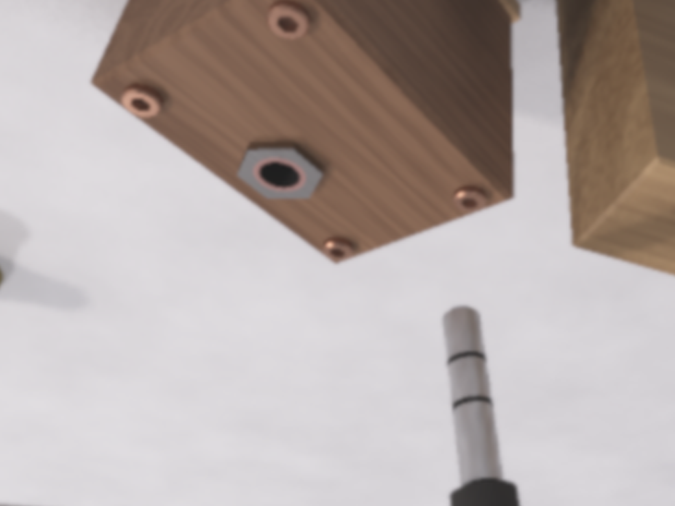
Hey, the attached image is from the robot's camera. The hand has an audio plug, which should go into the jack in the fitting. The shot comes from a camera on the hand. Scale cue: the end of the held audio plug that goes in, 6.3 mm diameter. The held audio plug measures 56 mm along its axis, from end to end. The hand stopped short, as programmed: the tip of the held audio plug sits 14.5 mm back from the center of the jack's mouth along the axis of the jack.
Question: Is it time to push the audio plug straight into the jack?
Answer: No. Tilt the audio plug's rear end 8 degrees left, pivoting on its tip. Move the audio plug 31.7 mm left and 12.4 mm closer to the camera. Then push it straight in.
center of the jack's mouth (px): [279, 174]
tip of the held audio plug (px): [460, 312]
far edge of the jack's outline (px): [280, 187]
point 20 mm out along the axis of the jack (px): [256, 280]
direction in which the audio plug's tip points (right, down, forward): [-0.13, -0.78, 0.61]
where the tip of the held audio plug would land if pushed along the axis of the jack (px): [463, 241]
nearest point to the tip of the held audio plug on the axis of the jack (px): [263, 249]
